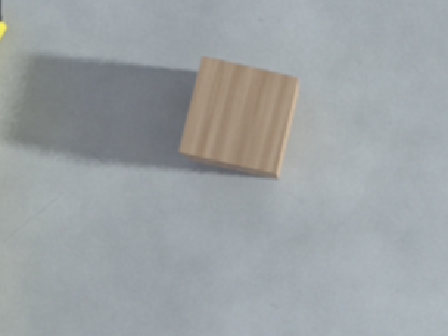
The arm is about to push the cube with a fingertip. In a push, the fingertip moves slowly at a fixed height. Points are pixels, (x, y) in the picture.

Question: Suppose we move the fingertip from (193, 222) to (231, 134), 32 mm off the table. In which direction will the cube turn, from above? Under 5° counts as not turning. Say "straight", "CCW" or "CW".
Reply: straight
